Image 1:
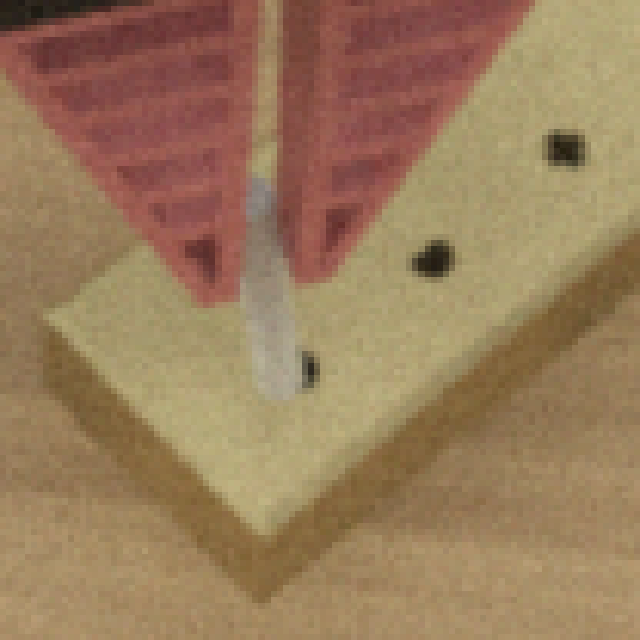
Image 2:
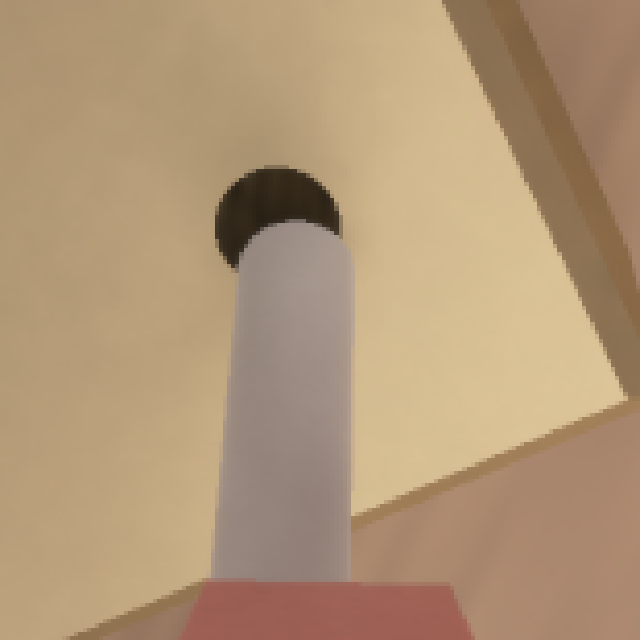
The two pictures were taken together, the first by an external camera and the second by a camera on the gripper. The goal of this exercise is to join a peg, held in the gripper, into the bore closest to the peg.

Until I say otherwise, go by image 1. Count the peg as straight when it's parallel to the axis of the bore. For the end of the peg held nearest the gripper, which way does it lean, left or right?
left

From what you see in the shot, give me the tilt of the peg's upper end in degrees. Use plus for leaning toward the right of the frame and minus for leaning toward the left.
-6°

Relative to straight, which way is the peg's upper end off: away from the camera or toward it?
Its upper end is off toward the camera.

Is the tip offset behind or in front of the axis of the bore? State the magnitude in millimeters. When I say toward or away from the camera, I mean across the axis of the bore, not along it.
in front, 2 mm

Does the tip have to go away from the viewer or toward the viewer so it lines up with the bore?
away

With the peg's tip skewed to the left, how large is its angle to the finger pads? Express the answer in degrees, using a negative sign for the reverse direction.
-6
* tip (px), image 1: [279, 379]
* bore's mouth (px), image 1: [294, 370]
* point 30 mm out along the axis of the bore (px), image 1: [302, 258]
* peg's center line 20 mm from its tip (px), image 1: [267, 309]
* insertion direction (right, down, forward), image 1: [0.03, 0.60, 0.80]
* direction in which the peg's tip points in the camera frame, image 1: [0.14, 0.58, 0.80]
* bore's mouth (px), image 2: [277, 228]
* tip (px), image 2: [296, 273]
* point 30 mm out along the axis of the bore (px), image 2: [255, 510]
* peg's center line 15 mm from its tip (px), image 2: [287, 433]
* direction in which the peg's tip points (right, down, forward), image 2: [0.04, -0.65, 0.76]
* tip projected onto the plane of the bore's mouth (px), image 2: [296, 270]
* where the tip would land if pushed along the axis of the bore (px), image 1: [279, 381]

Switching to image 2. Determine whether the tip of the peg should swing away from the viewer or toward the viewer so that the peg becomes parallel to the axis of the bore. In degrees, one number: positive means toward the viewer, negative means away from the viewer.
-6

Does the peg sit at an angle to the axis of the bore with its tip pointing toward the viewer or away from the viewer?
toward

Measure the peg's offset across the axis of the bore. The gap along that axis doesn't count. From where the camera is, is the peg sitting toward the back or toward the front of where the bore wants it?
back

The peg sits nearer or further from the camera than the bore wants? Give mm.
Further, 2 mm.
